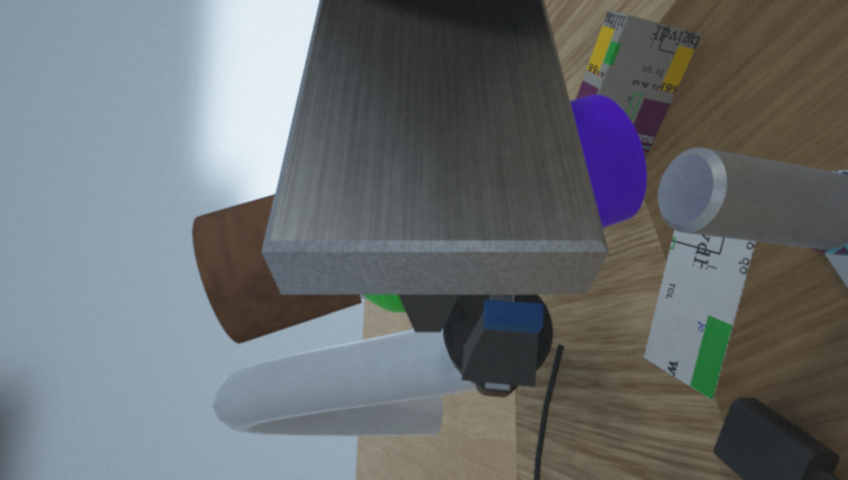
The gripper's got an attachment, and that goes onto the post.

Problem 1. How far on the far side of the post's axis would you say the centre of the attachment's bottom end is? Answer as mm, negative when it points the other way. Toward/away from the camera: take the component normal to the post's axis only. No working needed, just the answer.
3.9
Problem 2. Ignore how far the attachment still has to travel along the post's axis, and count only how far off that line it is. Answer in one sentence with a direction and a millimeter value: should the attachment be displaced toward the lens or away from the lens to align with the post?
It should be displaced 3.9 mm toward the lens.
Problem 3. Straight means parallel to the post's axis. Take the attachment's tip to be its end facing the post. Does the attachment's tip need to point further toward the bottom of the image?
Yes
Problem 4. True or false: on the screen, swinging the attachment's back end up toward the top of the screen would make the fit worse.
False
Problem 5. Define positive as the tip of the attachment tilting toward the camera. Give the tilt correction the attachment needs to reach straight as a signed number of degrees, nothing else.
-2
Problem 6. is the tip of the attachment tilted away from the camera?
no
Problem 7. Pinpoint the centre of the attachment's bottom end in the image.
[605, 159]
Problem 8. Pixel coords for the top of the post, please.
[683, 189]
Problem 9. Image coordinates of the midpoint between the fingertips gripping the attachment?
[427, 248]
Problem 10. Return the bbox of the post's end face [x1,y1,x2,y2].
[658, 154, 713, 224]
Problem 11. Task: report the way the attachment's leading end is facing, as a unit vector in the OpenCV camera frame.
[0.94, -0.30, 0.15]
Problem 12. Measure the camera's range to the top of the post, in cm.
15.2 cm
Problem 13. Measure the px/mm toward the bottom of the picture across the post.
3.8
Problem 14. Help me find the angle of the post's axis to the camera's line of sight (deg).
47
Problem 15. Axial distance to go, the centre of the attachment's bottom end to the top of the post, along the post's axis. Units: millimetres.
23.1 mm
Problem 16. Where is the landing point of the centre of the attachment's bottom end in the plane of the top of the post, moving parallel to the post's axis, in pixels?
[677, 170]
